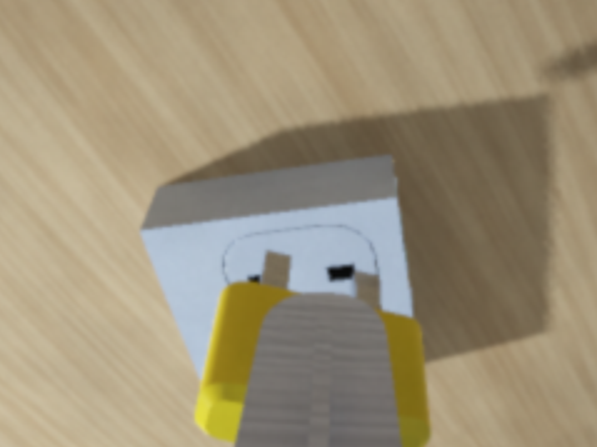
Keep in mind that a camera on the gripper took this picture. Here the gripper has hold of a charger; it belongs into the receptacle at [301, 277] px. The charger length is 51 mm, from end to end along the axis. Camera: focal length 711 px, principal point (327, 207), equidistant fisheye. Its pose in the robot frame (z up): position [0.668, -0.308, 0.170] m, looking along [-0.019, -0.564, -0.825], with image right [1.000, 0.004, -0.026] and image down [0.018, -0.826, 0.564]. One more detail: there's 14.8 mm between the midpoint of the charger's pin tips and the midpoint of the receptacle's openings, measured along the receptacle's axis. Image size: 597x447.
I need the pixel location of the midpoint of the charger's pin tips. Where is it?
(321, 267)
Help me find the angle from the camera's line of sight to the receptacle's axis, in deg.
40
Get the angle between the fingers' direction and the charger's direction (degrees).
0
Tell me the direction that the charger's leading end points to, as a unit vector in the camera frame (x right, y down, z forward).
[0.03, -0.56, 0.83]
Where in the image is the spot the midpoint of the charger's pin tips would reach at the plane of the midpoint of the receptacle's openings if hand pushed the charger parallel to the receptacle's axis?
(323, 231)
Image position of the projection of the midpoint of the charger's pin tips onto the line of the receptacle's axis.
(298, 314)
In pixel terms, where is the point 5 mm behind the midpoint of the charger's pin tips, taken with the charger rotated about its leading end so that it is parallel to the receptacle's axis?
(321, 281)
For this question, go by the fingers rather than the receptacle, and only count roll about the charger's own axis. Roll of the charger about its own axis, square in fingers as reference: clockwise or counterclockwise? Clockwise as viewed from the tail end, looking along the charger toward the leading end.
clockwise
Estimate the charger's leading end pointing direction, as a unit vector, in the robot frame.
[0.00, 0.00, -1.00]
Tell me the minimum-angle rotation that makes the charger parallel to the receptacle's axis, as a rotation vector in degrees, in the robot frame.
[0, 0, 0]
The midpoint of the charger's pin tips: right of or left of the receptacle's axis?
right
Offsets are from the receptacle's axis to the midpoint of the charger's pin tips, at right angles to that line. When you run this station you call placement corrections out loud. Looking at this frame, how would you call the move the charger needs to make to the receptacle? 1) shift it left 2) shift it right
1
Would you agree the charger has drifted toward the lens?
Yes
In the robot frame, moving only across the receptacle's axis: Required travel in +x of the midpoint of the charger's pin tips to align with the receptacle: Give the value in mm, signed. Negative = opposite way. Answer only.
-6
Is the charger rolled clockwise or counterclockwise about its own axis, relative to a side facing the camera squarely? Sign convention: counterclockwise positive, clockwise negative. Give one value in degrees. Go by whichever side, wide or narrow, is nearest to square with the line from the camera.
-12
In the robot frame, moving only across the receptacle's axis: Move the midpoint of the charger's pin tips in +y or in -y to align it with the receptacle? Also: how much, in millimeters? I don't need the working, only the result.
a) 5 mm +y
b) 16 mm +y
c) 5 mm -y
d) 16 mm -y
d
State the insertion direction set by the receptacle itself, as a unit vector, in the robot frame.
[0.00, 0.00, -1.00]
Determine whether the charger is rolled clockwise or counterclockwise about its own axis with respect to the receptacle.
clockwise
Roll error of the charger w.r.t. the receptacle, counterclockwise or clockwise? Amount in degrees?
25 degrees clockwise
